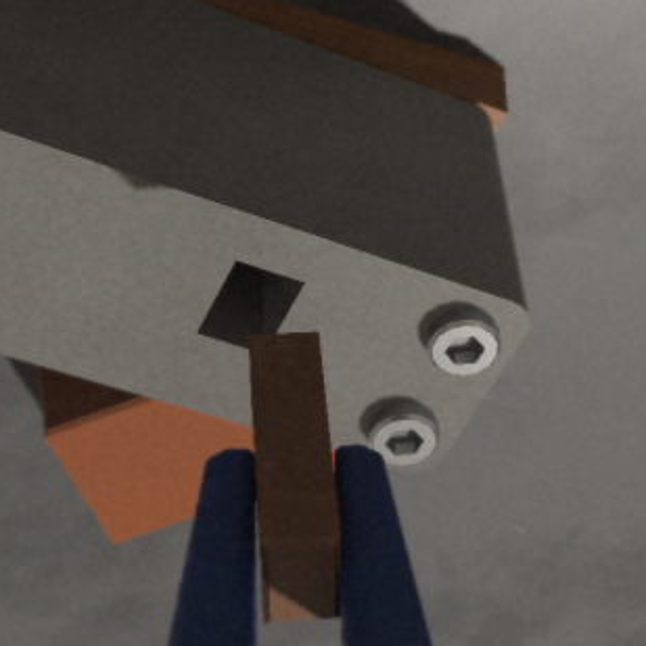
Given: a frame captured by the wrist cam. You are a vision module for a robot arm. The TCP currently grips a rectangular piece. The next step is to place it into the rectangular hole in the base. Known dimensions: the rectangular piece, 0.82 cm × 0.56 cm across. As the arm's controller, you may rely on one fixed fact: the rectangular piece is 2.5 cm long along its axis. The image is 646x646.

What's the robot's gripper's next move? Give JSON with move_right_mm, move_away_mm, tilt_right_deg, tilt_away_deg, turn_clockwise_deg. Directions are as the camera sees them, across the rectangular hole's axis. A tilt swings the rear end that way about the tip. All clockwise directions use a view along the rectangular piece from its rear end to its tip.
{"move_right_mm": -2.8, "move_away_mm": 8.2, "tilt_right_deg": -2, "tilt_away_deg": 4, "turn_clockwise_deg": 25}
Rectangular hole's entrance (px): (250, 308)
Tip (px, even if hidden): (284, 369)
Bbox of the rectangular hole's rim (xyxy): [196, 260, 305, 354]
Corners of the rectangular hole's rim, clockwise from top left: (235, 260), (305, 282), (264, 354), (196, 333)
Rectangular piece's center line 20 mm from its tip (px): (298, 539)
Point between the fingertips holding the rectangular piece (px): (294, 471)
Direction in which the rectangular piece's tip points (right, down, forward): [-0.11, -0.58, 0.81]
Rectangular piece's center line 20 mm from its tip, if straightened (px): (291, 552)
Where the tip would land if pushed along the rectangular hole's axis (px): (279, 236)
